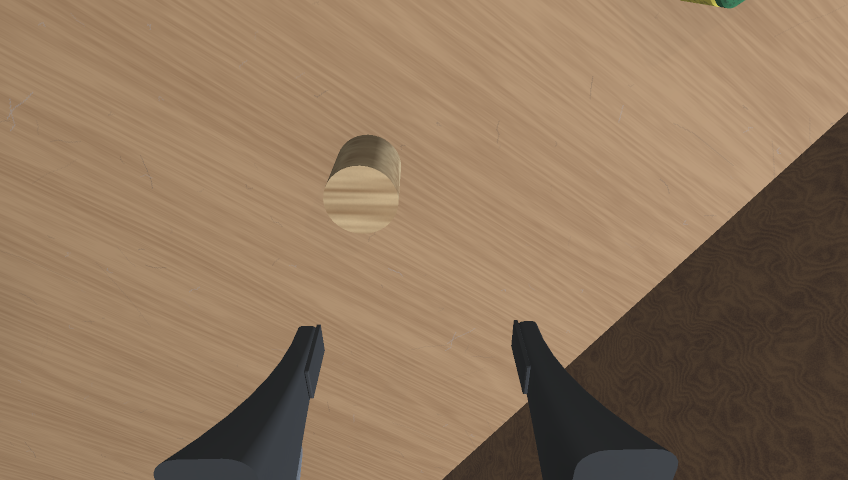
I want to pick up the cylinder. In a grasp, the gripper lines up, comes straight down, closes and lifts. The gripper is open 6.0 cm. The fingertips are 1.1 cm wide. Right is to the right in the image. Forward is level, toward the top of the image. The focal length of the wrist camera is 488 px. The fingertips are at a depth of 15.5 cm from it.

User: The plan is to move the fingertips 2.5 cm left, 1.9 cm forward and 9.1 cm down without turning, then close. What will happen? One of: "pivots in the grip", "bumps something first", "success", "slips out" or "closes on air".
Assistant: success
